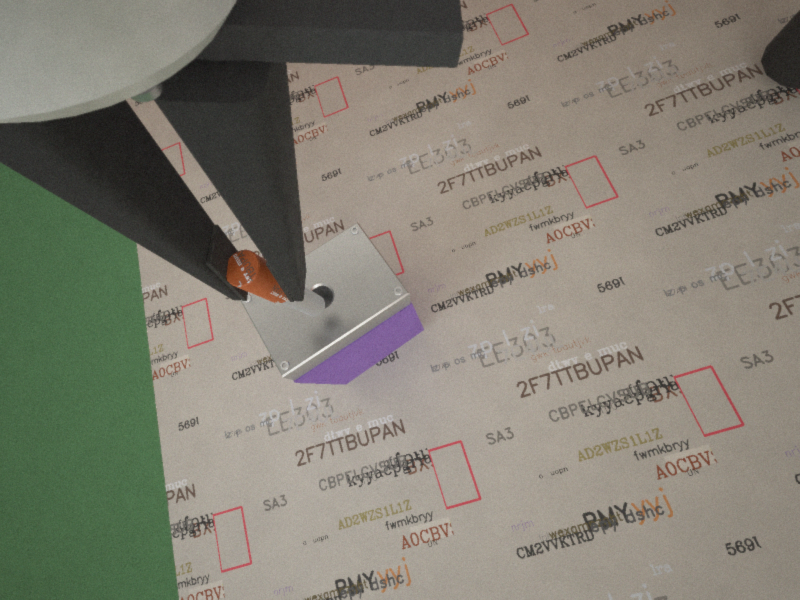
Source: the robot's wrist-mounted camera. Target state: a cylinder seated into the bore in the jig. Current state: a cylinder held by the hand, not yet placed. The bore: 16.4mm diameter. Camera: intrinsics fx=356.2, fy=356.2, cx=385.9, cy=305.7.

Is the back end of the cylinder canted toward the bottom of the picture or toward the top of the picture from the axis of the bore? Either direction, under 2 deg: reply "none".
Down
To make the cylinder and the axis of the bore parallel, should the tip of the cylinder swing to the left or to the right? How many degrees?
Left, 7 deg
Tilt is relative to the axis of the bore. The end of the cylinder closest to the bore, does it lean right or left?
It leans right.
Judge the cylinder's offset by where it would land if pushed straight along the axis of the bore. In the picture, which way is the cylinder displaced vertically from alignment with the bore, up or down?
Down
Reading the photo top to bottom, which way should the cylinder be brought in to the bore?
Toward the top
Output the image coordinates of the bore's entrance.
(320, 296)
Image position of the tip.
(316, 306)
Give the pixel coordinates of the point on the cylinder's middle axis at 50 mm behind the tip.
(274, 284)
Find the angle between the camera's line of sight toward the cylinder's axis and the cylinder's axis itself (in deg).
27 deg
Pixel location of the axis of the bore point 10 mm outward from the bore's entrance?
(316, 291)
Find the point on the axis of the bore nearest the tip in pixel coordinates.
(311, 285)
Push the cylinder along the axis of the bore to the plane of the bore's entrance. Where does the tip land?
(325, 315)
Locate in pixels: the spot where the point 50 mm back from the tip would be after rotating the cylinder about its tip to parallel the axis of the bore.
(287, 277)
